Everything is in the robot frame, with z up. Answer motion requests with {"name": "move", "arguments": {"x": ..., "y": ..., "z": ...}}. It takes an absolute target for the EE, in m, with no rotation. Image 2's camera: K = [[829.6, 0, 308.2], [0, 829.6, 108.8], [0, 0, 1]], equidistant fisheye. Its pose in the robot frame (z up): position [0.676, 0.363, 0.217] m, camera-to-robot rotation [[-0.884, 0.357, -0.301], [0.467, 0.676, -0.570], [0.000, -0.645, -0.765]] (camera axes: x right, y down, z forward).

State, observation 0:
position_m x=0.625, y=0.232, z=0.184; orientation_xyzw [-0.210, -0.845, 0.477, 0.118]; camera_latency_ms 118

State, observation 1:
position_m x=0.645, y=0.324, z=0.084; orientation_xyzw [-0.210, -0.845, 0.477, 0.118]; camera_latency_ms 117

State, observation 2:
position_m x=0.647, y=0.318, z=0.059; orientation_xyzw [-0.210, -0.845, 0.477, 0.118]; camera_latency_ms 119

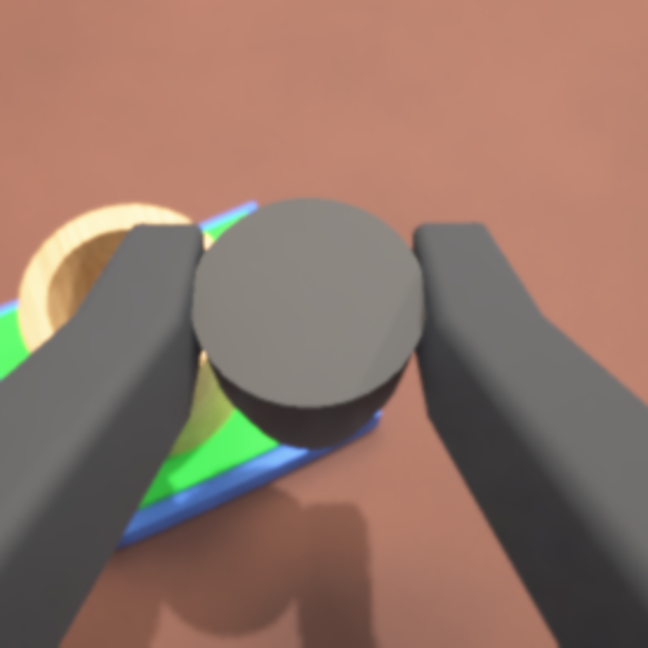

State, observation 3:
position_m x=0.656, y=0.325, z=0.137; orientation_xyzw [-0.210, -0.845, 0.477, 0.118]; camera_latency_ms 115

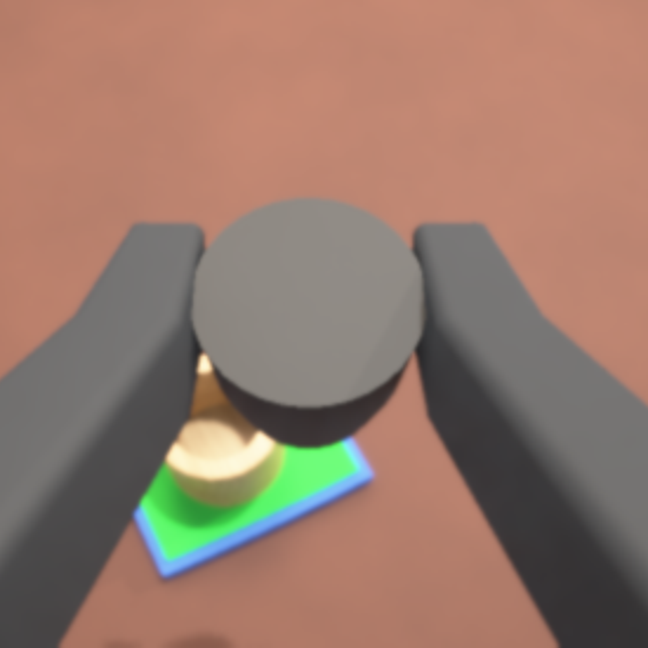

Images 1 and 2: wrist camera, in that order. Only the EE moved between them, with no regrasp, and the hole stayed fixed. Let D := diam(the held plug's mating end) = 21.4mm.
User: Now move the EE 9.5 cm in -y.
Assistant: {"name": "move", "arguments": {"x": 0.656, "y": 0.230, "z": 0.137}}

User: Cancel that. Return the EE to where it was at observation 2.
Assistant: {"name": "move", "arguments": {"x": 0.647, "y": 0.318, "z": 0.059}}
